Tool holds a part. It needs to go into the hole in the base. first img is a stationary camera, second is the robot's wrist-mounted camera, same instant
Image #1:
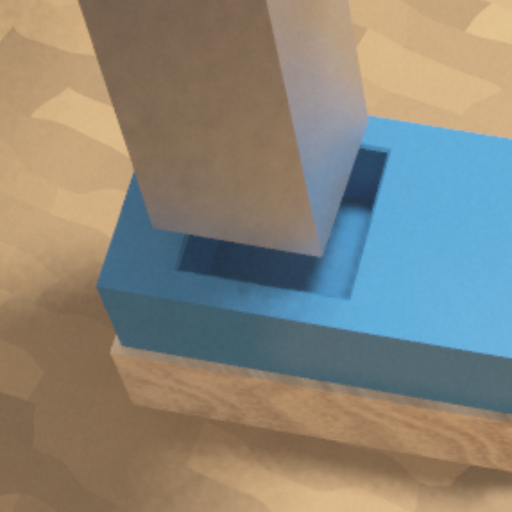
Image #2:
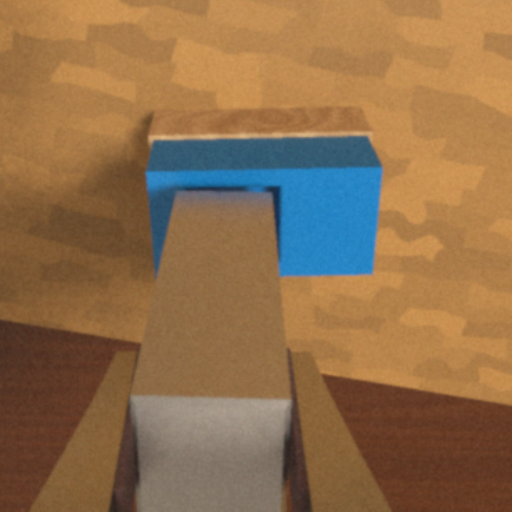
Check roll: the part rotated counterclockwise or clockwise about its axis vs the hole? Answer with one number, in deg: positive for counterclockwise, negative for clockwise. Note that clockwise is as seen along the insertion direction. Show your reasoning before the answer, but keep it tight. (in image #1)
Across its tip, its midline runs from (187, 164) to (339, 190)
Matched to the hole, that would run from (187, 166) to (340, 189)
So it's rolled about 1° clockwise
=> -1

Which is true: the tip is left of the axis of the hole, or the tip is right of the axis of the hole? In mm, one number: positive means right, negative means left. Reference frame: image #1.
-2.1

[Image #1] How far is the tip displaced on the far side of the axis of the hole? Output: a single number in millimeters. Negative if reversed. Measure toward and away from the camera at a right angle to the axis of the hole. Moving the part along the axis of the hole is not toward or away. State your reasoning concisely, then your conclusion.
Image #1: tip at (263, 177), hole at (284, 208)
Image #2: tip at (224, 231), hole at (234, 226)
Let g be the gap along the axis, d the offset away from image #1's camera, and s the offset to the right in image #1
s ≈ -2.1 mm
In image #1 it looks 6.0 mm out along the axis: 0.54 g + 0.84 d = 6.0
In image #2 it looks 1.3 mm out along the axis: 0.59 g - 0.72 d - 0.36 s = 1.3
Solving: g = 5.4 mm, d = 3.7 mm
=> 3.7

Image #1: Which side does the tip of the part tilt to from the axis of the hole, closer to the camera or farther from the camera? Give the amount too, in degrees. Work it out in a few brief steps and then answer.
If it were straight, the part would be seen about 34° from end-on
It's seen about 39° from end-on
Its rear end leans 39 - 34 = 5° farther from the camera, so its tip points closer to the camera
=> Closer, 5°
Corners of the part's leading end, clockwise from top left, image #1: (211, 103), (361, 128), (317, 254), (163, 227)
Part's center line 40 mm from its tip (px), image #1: (224, 20)
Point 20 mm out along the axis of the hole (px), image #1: (267, 144)
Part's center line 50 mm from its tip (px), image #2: (217, 341)
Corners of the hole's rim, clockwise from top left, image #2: (187, 188), (280, 187), (279, 262), (191, 263)
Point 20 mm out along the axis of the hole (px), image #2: (235, 266)
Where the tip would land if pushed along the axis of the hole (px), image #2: (224, 221)
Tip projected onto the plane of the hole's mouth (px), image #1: (267, 194)
